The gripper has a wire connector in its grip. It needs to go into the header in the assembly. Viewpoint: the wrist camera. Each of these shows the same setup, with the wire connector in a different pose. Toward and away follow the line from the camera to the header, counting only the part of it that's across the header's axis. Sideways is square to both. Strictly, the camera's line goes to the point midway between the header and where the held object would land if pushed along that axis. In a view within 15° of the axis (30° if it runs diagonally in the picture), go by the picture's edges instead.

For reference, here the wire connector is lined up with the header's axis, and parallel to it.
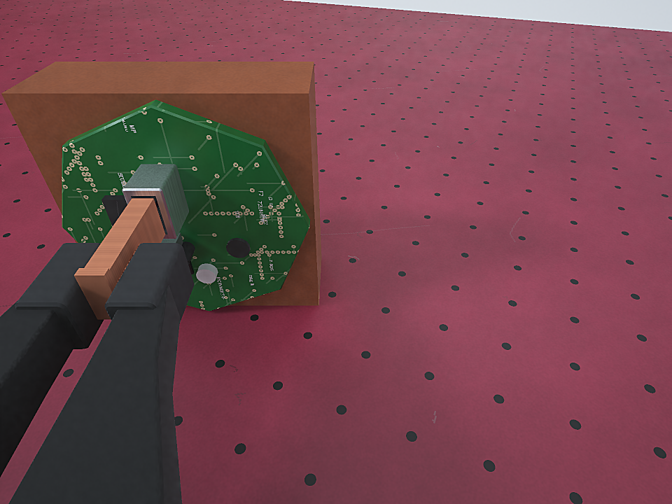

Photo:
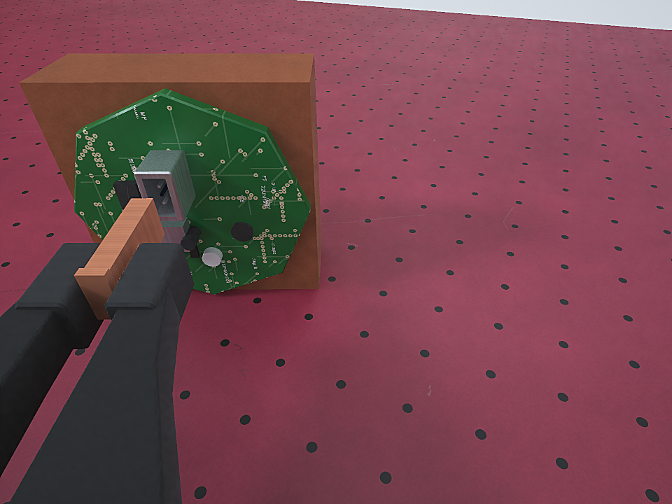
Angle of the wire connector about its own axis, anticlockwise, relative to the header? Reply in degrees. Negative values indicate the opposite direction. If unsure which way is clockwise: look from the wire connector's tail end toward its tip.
0.0
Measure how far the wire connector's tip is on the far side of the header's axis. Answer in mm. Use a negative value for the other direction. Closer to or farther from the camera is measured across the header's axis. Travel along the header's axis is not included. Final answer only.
0.0
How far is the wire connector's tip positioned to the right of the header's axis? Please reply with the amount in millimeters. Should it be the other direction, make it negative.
0.0
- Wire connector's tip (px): (149, 216)
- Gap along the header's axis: 7.9 mm

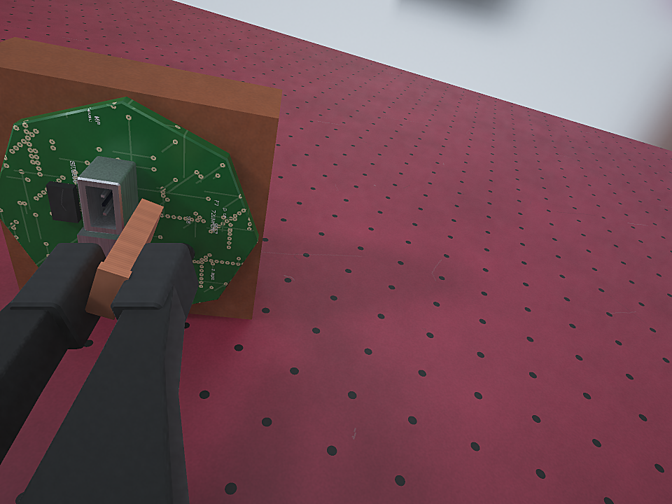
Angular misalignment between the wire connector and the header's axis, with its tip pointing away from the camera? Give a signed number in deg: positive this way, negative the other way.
0.0
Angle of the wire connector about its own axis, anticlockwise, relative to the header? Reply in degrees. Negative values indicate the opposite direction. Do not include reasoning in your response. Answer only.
-16.9
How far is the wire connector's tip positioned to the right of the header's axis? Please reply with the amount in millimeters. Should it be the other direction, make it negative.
9.7
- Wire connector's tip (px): (147, 218)
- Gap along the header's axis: 0.7 mm

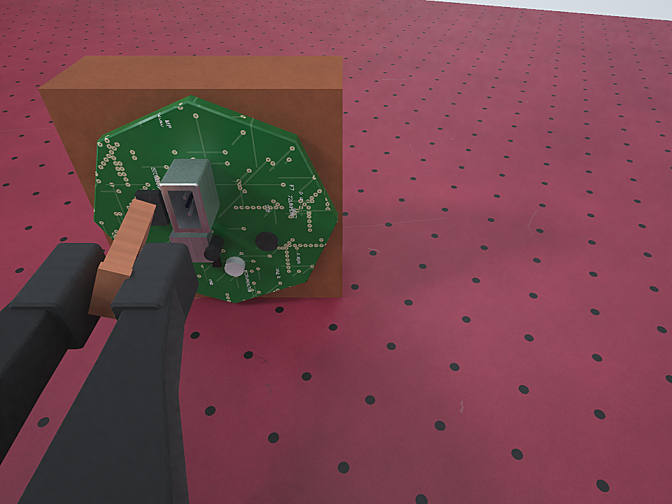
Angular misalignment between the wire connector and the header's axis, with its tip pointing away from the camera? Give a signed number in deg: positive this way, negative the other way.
8.2
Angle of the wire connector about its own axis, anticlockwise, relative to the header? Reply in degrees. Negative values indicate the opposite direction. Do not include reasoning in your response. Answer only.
-26.3
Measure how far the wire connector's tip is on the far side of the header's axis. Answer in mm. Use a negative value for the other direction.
6.7
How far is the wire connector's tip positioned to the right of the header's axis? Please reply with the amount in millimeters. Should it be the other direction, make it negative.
-7.9
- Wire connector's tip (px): (140, 218)
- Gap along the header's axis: 2.3 mm

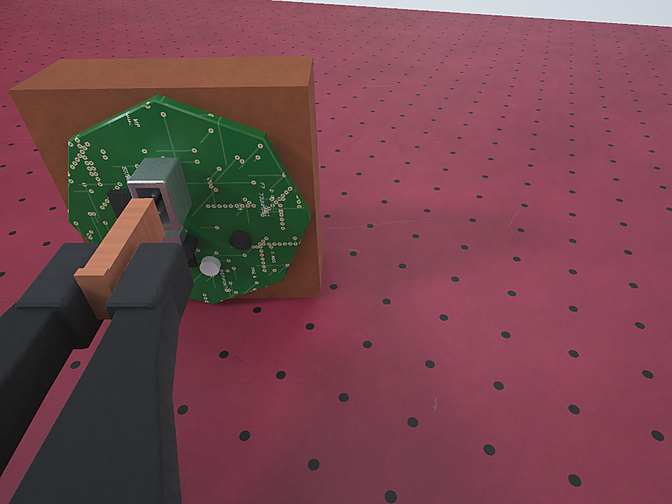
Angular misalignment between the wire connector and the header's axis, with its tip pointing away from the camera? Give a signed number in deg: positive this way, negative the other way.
-0.2
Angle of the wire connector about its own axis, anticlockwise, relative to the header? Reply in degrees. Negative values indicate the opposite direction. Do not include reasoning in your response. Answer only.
0.0
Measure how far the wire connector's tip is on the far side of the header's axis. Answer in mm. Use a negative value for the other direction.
0.1
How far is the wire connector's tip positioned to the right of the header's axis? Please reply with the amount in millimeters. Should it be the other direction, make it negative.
0.1
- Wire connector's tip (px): (149, 216)
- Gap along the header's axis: 3.3 mm

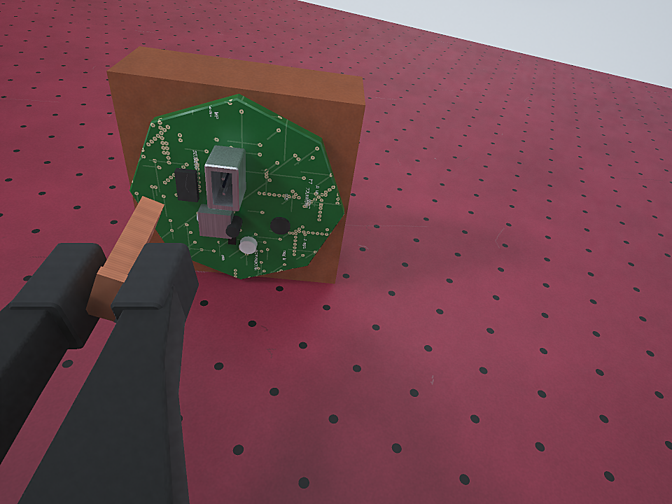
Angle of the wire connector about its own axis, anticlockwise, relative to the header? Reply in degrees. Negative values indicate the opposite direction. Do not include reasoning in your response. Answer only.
-22.8
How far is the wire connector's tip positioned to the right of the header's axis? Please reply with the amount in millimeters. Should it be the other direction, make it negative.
-13.4
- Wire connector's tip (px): (147, 215)
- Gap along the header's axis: 21.3 mm

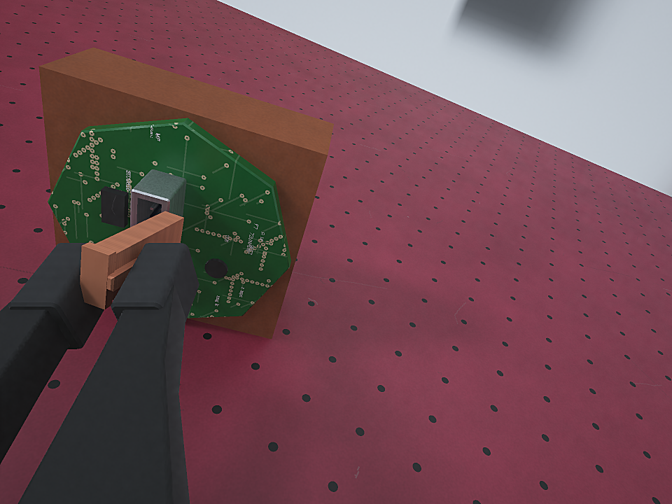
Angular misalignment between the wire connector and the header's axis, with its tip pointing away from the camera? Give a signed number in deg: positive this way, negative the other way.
5.2
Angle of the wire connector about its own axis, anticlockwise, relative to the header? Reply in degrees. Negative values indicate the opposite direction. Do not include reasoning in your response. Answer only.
2.6
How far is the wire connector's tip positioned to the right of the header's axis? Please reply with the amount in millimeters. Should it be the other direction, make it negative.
6.3
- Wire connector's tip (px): (172, 233)
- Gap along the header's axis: 2.2 mm

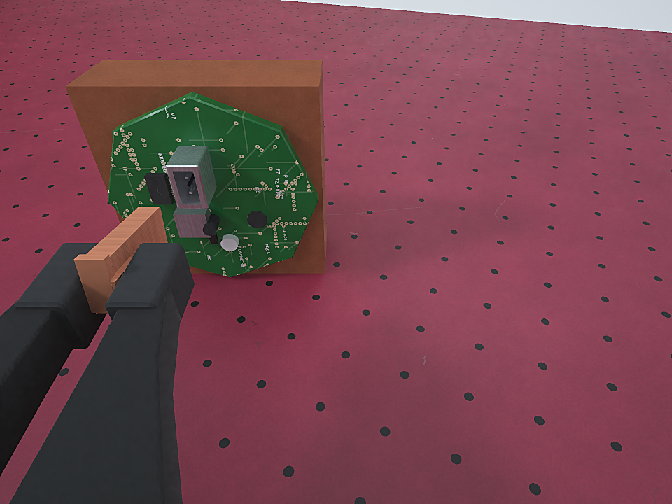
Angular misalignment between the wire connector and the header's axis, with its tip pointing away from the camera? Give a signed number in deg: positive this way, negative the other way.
8.9
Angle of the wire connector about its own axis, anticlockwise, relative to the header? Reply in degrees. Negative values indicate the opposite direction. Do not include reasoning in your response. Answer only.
0.0
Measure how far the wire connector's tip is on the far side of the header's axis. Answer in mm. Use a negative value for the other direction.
-2.0
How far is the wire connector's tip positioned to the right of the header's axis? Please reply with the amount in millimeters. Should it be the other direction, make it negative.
-2.7
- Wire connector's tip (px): (154, 225)
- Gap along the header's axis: 22.5 mm
